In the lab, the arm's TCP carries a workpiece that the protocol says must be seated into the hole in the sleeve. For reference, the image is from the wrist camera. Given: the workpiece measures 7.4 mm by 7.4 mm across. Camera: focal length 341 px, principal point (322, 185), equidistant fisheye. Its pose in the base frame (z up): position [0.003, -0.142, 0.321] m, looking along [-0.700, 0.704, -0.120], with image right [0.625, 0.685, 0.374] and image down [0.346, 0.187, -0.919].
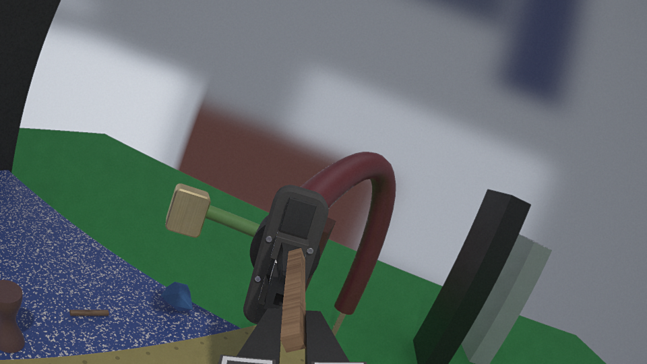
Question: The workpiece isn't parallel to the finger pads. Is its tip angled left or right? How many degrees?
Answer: right, 1°
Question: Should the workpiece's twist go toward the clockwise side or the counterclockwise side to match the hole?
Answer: clockwise
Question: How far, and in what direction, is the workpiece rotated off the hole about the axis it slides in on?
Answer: 34 degrees counterclockwise
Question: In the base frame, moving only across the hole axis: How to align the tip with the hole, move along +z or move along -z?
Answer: -z
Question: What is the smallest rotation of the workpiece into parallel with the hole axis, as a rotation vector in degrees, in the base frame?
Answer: [-2, -3, -1]
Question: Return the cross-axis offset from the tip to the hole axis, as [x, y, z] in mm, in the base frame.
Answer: [1.3, 1.6, -32.6]
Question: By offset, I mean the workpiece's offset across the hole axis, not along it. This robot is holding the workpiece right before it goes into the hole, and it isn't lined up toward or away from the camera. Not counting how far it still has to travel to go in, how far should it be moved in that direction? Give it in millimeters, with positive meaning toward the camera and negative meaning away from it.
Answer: -32.0 mm
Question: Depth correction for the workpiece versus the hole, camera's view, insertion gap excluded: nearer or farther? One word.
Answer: farther
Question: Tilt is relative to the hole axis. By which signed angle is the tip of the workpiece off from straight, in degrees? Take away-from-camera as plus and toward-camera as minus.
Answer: -4°
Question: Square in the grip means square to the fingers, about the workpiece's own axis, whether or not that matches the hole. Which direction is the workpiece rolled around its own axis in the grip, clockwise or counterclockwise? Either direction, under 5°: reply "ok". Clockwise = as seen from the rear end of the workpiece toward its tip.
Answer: counterclockwise
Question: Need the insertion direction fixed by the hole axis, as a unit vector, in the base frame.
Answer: [-0.78, 0.63, 0.00]
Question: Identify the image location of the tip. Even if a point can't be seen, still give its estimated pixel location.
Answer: (296, 255)
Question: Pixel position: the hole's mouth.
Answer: (281, 300)
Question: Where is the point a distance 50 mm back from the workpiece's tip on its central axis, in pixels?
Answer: (294, 302)
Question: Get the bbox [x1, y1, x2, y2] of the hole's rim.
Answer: [272, 293, 289, 307]
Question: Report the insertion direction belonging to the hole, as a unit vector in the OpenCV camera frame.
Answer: [-0.06, -0.15, 0.99]
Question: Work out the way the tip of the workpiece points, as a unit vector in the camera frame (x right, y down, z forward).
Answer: [-0.05, -0.21, 0.98]
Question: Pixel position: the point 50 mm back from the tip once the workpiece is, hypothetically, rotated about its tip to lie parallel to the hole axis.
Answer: (295, 296)
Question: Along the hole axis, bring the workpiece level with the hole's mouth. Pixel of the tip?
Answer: (296, 252)
